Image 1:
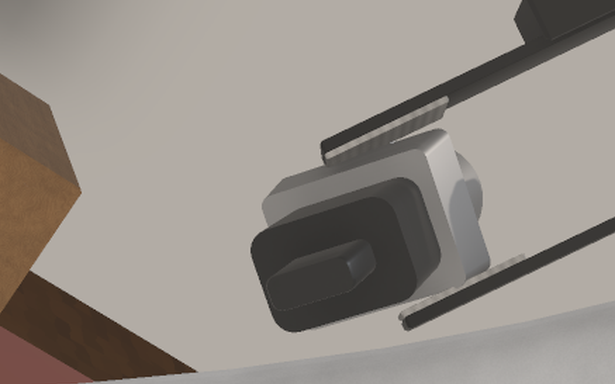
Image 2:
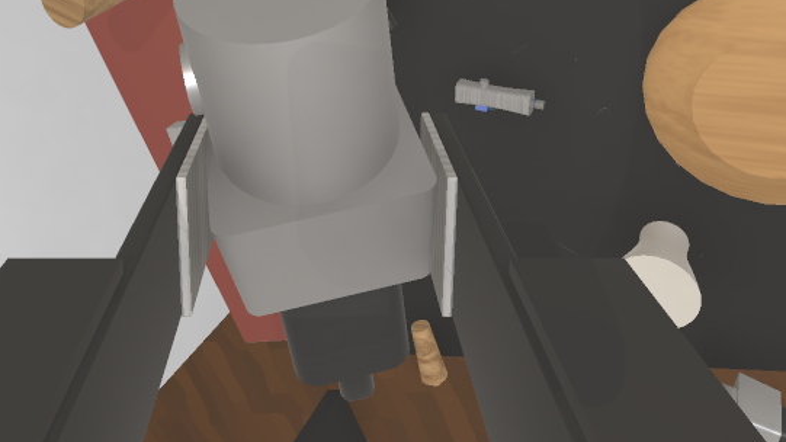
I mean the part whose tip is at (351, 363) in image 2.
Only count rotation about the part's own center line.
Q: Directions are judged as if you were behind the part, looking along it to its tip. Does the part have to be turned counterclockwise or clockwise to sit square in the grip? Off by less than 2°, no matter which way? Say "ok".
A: clockwise

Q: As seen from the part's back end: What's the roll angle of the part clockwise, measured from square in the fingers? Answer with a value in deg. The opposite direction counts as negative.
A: -10

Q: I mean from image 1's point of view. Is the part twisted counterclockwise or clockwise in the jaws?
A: clockwise

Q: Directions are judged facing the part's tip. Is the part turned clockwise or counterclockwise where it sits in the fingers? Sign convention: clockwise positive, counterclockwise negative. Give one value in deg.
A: 10
